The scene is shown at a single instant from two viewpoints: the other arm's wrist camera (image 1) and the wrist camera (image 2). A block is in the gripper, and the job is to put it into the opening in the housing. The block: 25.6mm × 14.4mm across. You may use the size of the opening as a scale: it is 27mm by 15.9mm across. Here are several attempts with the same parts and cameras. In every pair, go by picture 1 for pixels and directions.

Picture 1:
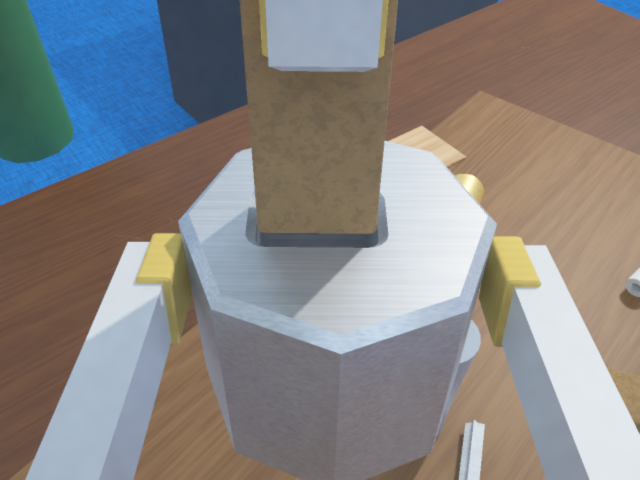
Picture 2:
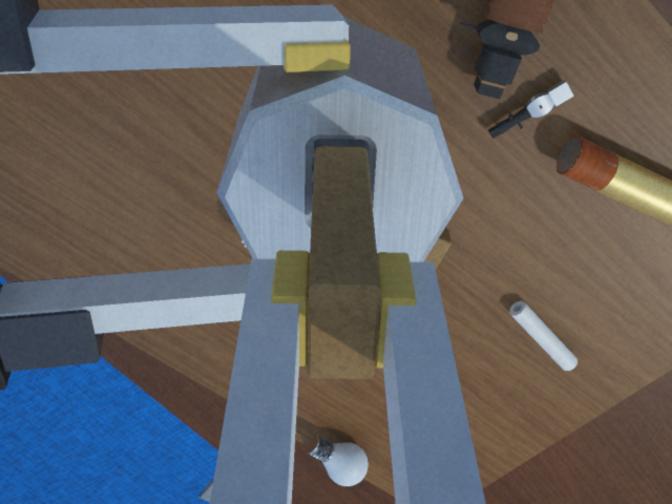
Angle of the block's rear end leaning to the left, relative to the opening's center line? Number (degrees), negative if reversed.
0.0
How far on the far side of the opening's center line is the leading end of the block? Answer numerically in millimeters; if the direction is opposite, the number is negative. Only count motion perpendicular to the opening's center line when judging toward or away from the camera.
0
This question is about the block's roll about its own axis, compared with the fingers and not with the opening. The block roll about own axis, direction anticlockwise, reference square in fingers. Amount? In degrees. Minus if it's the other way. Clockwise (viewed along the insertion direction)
0.0
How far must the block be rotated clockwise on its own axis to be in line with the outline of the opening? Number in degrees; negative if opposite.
0.0
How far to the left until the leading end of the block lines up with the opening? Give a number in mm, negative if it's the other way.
0
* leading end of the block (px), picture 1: [317, 212]
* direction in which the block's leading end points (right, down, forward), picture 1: [-0.01, 0.72, 0.70]

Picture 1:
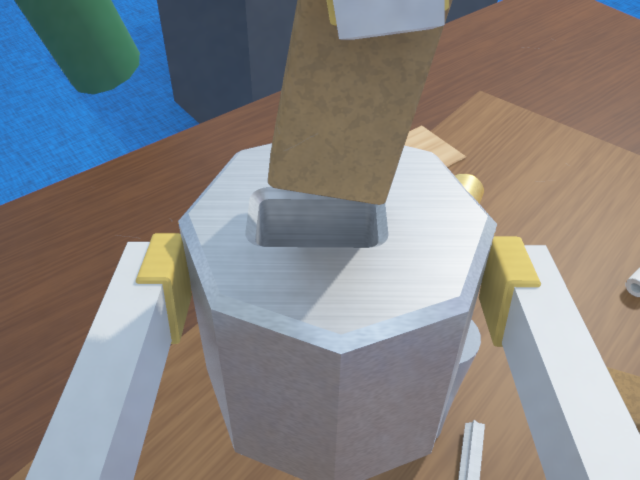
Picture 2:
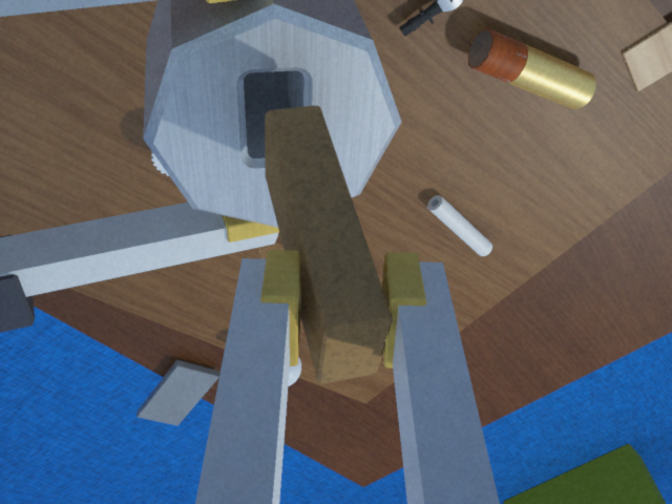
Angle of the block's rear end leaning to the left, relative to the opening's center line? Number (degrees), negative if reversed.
-10.8
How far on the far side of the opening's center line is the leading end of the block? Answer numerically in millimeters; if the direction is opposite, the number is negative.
3
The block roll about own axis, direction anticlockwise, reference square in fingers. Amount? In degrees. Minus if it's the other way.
-3.3
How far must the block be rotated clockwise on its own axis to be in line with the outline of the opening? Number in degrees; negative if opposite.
0.0
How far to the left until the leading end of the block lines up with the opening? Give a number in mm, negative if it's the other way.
2
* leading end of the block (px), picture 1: [326, 178]
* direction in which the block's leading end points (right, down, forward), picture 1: [-0.20, 0.75, 0.63]

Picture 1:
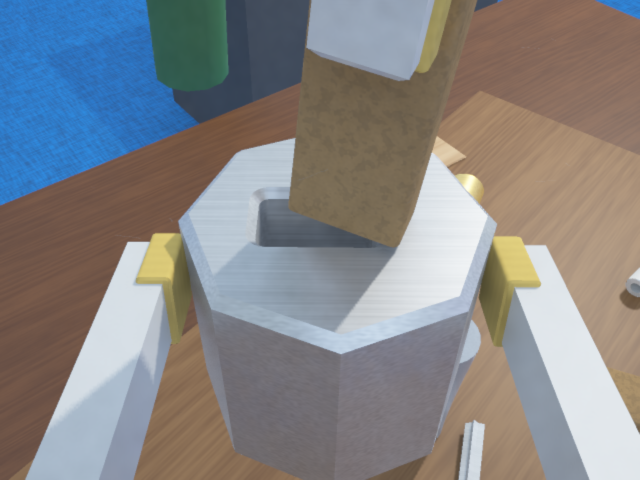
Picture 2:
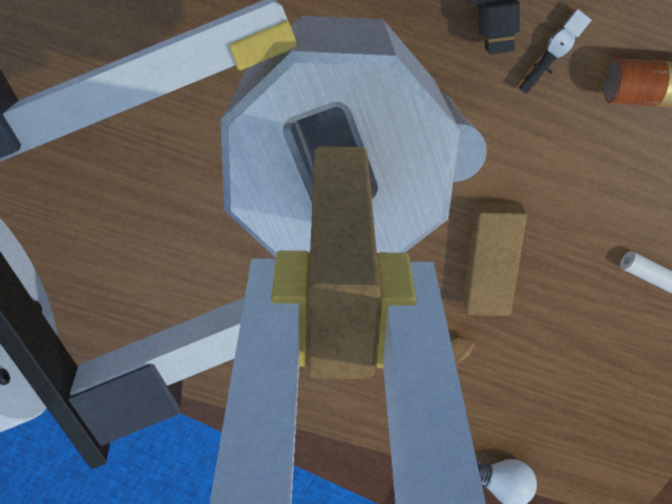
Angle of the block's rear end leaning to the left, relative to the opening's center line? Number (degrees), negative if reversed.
-5.9
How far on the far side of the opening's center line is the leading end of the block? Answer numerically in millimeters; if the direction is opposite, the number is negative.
0
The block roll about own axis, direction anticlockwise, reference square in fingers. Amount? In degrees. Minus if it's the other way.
0.0
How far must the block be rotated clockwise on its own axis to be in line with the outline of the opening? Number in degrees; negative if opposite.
-21.6
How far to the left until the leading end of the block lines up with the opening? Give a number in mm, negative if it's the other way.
8
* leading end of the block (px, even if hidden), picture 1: [351, 210]
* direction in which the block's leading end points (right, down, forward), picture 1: [-0.11, 0.69, 0.72]

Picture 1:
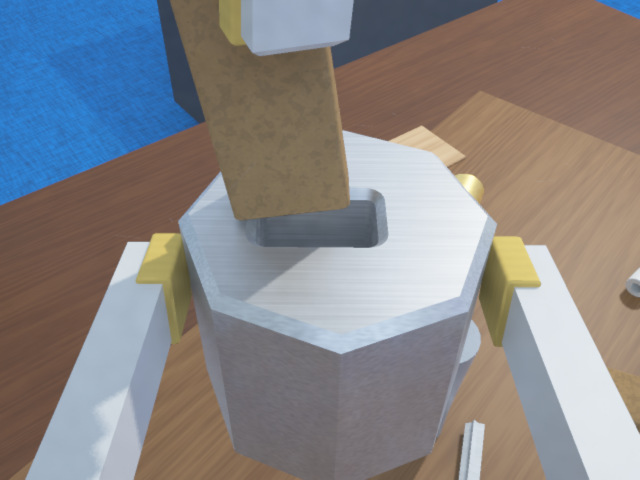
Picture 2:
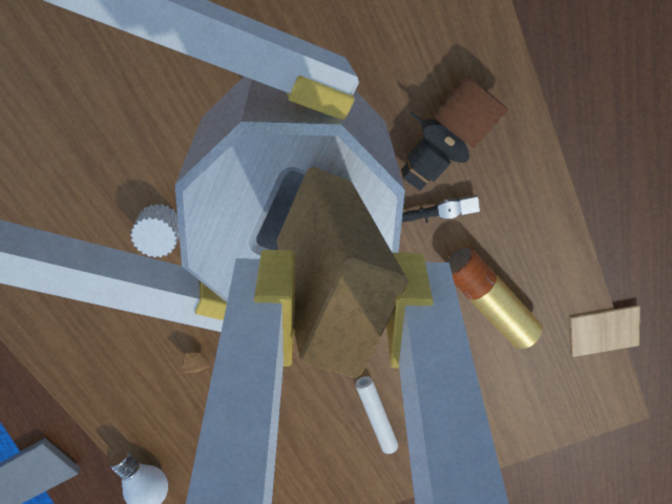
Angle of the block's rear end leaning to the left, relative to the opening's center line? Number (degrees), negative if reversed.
8.8
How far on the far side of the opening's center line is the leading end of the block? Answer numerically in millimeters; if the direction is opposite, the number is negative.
4
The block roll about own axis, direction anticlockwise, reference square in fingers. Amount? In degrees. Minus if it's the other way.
-22.4
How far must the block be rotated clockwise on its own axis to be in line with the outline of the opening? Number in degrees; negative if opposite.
0.4
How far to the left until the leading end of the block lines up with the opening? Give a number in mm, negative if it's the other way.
-5
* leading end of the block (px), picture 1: [293, 196]
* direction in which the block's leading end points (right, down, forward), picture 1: [0.15, 0.75, 0.65]
